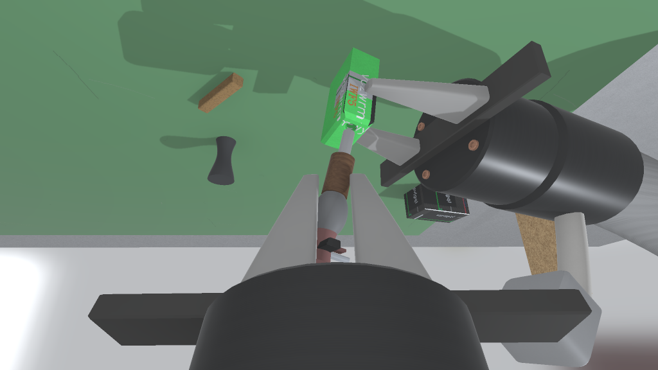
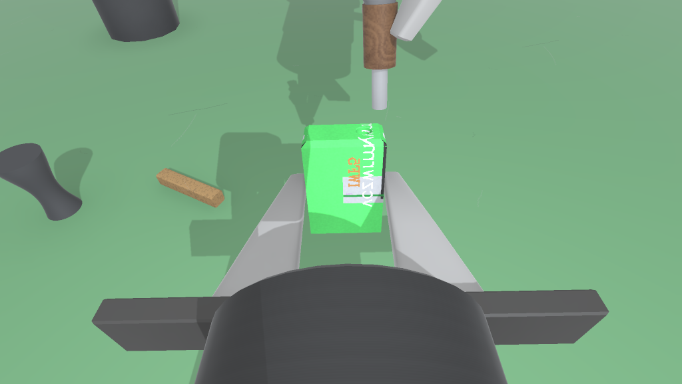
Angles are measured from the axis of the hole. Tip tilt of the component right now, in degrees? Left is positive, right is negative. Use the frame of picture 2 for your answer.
-2°

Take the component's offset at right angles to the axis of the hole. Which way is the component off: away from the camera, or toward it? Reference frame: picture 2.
away

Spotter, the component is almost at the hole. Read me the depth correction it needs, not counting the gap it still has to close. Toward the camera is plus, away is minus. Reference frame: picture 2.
+3 mm

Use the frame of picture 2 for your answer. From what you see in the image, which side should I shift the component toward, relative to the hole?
The left

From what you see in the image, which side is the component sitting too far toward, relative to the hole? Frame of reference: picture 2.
The right

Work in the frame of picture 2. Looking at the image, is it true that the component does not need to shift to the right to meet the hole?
Yes

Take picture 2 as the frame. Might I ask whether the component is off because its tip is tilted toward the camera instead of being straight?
Yes

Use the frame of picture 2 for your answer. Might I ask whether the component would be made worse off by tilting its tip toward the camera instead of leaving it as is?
Yes

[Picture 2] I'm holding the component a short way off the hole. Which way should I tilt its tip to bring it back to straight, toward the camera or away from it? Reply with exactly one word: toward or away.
away
